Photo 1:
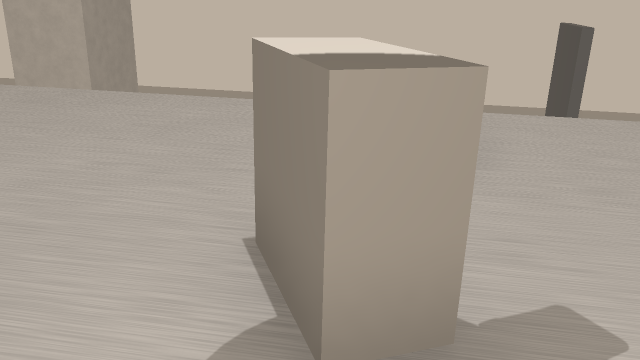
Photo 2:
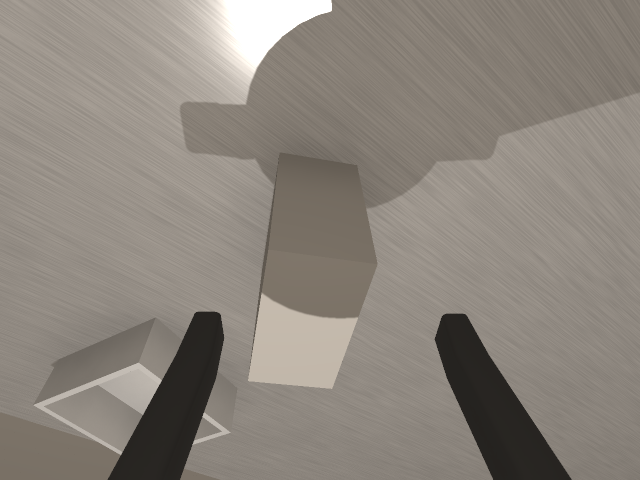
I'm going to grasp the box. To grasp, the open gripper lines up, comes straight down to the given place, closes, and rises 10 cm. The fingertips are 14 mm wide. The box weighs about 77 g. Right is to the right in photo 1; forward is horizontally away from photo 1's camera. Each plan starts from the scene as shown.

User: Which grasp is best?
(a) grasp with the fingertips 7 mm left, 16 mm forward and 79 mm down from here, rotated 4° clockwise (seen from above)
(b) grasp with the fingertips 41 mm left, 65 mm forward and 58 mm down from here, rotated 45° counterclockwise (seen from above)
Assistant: (a)

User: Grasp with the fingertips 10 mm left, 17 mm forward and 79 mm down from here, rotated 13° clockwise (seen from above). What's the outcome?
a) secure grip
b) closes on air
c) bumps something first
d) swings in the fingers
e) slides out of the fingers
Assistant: a

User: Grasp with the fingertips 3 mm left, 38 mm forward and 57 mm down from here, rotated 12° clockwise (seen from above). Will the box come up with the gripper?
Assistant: Yes

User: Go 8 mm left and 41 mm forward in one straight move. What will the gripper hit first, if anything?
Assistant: Nothing

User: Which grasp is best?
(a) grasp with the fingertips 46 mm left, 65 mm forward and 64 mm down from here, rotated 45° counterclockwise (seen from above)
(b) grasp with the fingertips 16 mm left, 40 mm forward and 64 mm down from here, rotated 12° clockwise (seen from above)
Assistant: (b)

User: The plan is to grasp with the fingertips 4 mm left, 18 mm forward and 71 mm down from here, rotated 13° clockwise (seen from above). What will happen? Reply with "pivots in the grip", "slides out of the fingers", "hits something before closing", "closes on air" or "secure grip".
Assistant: secure grip

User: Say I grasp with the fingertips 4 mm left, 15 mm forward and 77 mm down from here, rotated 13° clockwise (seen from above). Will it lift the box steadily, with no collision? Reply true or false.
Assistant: true

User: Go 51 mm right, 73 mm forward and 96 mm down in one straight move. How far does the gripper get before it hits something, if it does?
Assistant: About 49 mm

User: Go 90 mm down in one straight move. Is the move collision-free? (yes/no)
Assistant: yes
